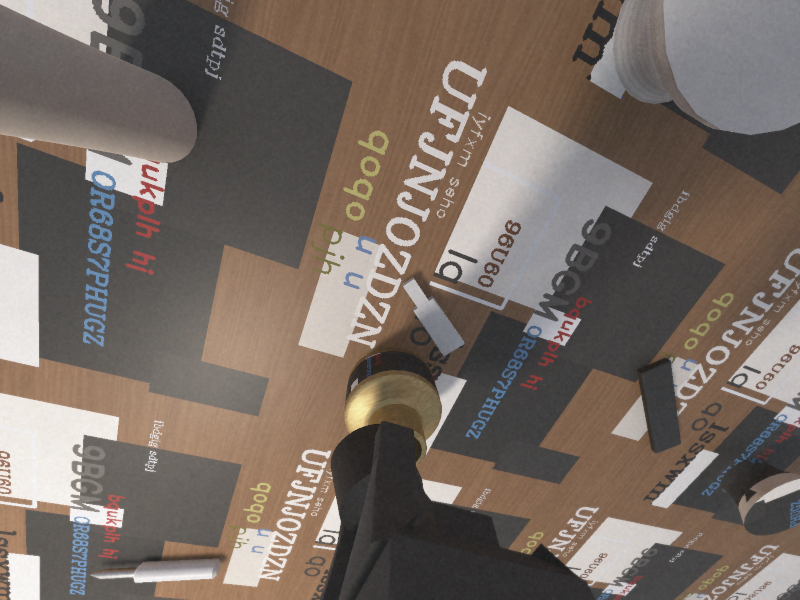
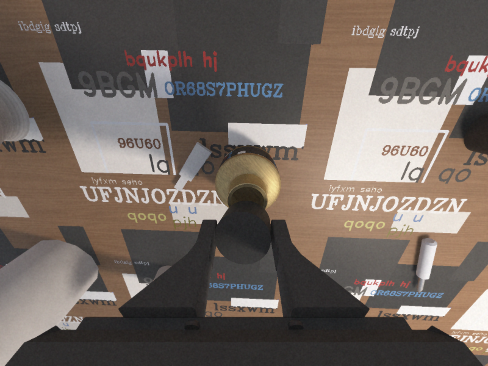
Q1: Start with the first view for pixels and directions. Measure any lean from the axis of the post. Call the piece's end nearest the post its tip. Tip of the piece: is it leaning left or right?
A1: Left.
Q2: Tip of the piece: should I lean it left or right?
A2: Right.
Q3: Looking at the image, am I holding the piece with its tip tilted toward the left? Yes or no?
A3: Yes
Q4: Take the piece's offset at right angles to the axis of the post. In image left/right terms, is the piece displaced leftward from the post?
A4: Yes
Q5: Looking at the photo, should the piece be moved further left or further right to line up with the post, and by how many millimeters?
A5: Further right, 13.2 mm
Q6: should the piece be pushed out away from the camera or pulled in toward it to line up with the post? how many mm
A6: pushed out away from the camera, 5.5 mm
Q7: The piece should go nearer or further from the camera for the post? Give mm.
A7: Further, 5.5 mm.
